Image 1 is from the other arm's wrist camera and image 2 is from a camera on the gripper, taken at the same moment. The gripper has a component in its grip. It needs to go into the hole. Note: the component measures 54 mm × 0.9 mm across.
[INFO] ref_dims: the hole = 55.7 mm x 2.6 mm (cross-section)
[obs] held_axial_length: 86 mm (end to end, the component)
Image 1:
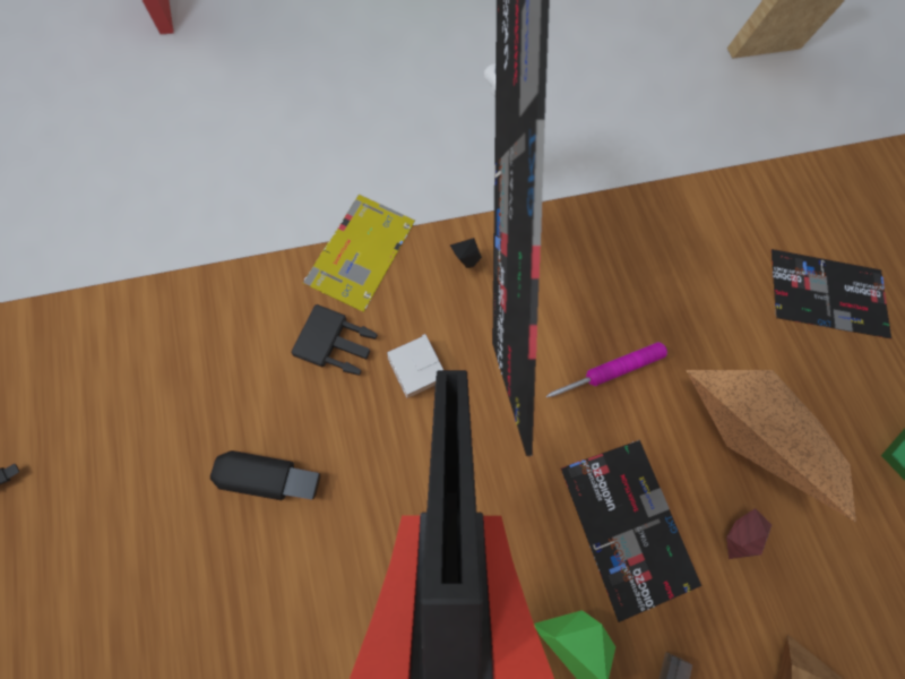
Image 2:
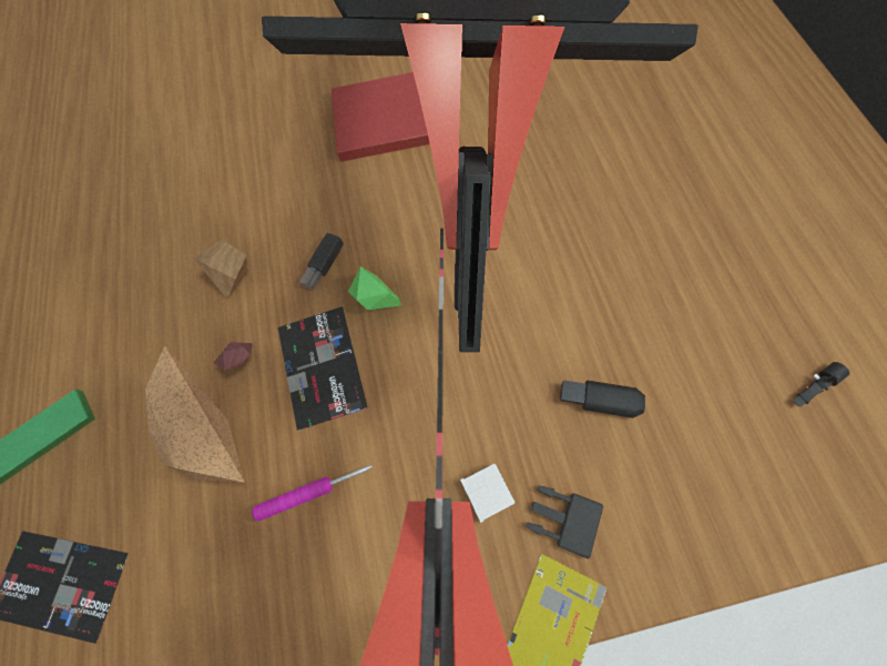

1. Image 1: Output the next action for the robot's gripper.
Tilt the component's back end 7° toward the camera, pivoting on its leading end. Shift the component 10 mm left and 10 mm toward the camera. Then guide it straight in.
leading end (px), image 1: (506, 384)
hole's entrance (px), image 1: (451, 446)
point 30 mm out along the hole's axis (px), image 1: (451, 280)
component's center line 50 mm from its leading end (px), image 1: (512, 88)
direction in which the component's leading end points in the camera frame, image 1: [0.01, 0.96, 0.26]
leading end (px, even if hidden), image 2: (441, 307)
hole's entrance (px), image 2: (473, 272)
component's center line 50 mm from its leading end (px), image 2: (439, 429)
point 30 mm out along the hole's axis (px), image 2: (478, 315)
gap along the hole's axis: 7 mm
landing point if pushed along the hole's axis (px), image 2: (441, 297)
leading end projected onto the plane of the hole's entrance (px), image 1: (504, 418)

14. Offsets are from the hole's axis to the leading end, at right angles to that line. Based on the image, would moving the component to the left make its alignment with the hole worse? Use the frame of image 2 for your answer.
Yes

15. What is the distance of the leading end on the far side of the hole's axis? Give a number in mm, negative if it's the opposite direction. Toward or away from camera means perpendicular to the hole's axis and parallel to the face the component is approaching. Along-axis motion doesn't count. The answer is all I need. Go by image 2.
8

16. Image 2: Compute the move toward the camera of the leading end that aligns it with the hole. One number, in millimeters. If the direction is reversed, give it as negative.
8
